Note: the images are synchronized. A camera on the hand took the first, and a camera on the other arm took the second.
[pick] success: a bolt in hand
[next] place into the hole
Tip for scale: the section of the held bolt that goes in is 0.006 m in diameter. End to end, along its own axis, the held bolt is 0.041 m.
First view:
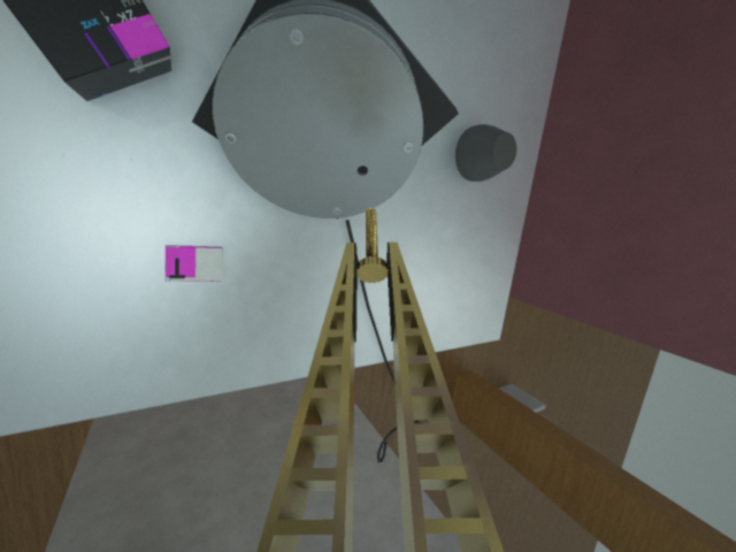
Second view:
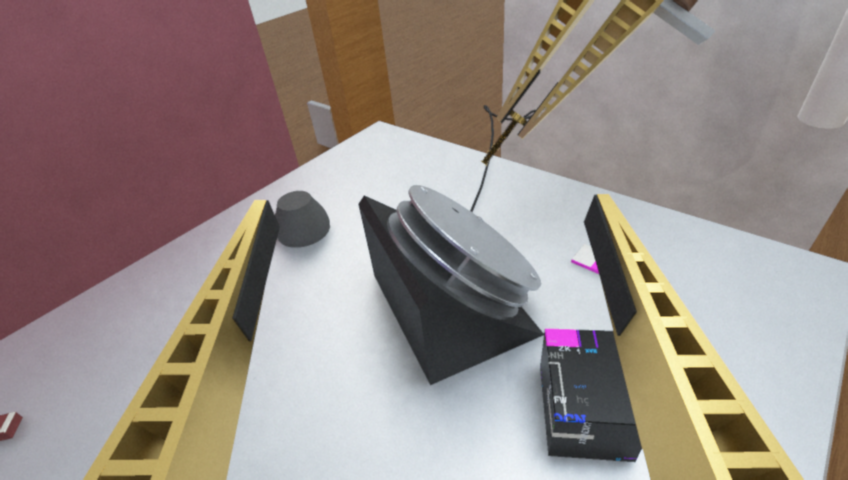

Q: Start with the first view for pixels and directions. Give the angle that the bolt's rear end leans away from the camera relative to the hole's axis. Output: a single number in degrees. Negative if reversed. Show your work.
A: If it were straight, the bolt would be seen about 40° from end-on
It's seen about 41° from end-on
Its rear end leans 41 - 40 = 1° further from the camera, so its tip points nearer to the camera
Answer: +1
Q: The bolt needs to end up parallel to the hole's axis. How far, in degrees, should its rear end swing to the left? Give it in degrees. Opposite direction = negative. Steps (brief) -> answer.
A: Tip at (371, 212)
30 mm back along its center line: (372, 255)
If it were straight, that would be at (372, 254)
The difference has a component of 0.6 px to the left
At about 2.16 px/mm, that's 0.6 / 2.16 = 0.3 mm
Its rear end leans asin(0.3 / 30) = 1° that way, so its tip points to the right
Answer: -1
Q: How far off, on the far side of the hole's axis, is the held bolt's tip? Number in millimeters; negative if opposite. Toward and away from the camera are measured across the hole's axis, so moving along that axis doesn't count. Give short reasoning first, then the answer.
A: The first view: tip at (371, 212), hole at (362, 170)
The second view: tip at (483, 163), hole at (455, 210)
Let g be the gap along the axis, d the offset away from the first view's camera, and s the offset to the right in the first view
s ≈ 4.1 mm
In the first view it looks 20.7 mm out along the axis: 0.55 g + 0.84 d - 0.02 s = 20.7
In the second view it looks 38.9 mm out along the axis: 0.98 g + 0.19 d + 0.01 s = 38.9
Solving: g = 39.9 mm, d = -1.4 mm
Answer: -1.4
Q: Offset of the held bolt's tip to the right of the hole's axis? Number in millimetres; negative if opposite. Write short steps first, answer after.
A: Tip at (371, 212), hole at (362, 170)
Gap along the axis ≈ 39.9 mm
Pushed straight in, it lands at (369, 168)
Its miss has a component of 6.8 px to the right
Scale that way ≈ 1.66 px/mm
Offset = 6.8 / 1.66 = 4.1 mm
Answer: +4.1
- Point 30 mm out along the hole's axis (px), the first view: (363, 202)
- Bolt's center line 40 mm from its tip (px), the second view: (519, 116)
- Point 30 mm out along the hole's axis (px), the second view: (479, 178)
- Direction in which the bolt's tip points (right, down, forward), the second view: [-0.58, 0.77, 0.28]
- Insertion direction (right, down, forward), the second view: [-0.57, 0.77, 0.29]
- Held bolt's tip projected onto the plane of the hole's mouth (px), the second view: (450, 207)
